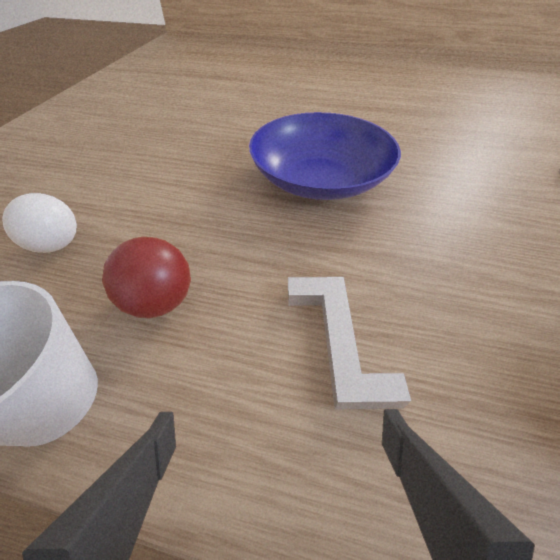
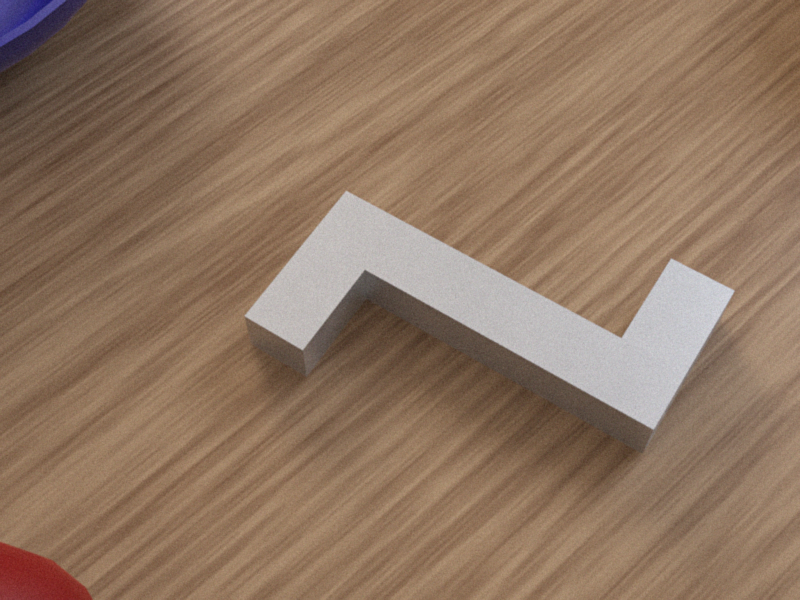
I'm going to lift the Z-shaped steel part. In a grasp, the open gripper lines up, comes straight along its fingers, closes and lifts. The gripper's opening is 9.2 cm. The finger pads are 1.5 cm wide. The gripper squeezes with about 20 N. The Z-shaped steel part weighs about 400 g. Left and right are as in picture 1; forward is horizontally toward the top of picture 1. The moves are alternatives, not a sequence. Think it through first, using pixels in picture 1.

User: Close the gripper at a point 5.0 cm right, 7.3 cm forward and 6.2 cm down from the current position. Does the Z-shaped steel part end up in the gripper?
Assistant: Open fingertips: (284, 345) and (407, 343)
Their height above the table: 1.8 cm
Way in: clear.
The fingers overlap it by 0.6 cm from their tips.
Width at the pads: 1.8 cm
Once gripped, the pads press on it head-on.
Weight: about 400 g
Center of mass: (339, 335)
The pads can hold that.
Answer: Yes

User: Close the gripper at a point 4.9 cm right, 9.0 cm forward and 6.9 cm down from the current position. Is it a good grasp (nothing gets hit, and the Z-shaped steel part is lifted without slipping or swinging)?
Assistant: Open fingertips: (283, 329) and (397, 328)
Their height above the table: 1.1 cm
Way in: clear.
The fingers overlap it by 1.7 cm from their tips.
Width at the pads: 1.8 cm
Once gripped, the pads press on it head-on.
Weight: about 400 g
Center of mass: (339, 335)
The pads can hold that.
Answer: Yes

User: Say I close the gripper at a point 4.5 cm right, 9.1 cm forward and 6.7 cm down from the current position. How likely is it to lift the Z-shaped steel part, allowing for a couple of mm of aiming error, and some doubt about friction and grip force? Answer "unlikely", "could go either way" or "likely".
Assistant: Open fingertips: (277, 327) and (392, 325)
Their height above the table: 1.3 cm
Way in: clear.
The fingers overlap it by 1.4 cm from their tips.
Width at the pads: 1.8 cm
Once gripped, the pads press on it head-on.
Weight: about 400 g
Center of mass: (339, 335)
The pads can hold that.
Answer: likely

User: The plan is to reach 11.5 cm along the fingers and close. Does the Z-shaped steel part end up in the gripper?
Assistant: Open fingertips: (221, 335) and (334, 333)
Their height above the table: 0.6 cm
Way in: a finger hits the Z-shaped steel part at (342, 358).
Answer: No.

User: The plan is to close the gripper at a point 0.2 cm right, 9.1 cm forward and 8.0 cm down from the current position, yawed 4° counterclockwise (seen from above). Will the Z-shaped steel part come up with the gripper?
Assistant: Open fingertips: (226, 339) and (336, 330)
Their height above the table: 0.0 cm
Way in: a finger hits the Z-shaped steel part at (350, 359).
Answer: No.

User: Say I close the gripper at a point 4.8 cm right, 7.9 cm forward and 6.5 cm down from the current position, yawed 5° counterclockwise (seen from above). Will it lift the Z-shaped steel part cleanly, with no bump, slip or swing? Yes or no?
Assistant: Open fingertips: (282, 344) and (399, 334)
Their height above the table: 1.4 cm
Way in: clear.
The fingers overlap it by 1.2 cm from their tips.
Width at the pads: 2.0 cm
Once gripped, the pads press on it about 5° from head-on.
Weight: about 400 g
Center of mass: (339, 335)
The pads can hold that.
Answer: Yes
